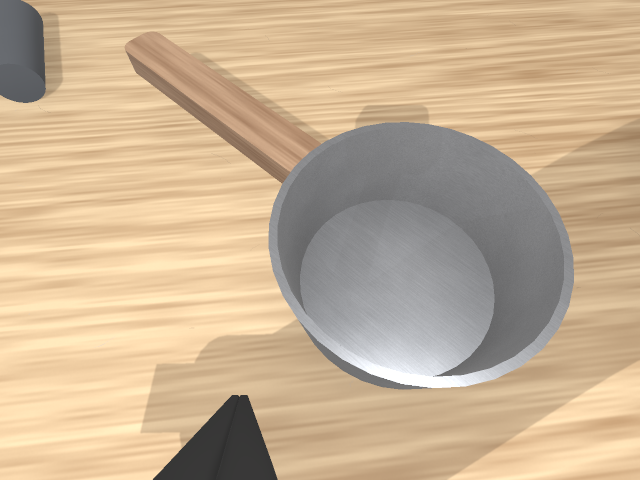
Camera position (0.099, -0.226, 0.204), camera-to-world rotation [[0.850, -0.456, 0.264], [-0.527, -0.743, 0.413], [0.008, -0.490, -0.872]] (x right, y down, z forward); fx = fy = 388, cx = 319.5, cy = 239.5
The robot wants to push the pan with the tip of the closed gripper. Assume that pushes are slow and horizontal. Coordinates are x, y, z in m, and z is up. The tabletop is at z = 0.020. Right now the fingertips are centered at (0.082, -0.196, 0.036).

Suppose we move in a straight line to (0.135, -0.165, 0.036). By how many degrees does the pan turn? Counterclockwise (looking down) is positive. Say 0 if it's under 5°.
-6

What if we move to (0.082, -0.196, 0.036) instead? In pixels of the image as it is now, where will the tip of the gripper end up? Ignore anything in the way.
(239, 410)

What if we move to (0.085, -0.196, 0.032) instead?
(250, 405)
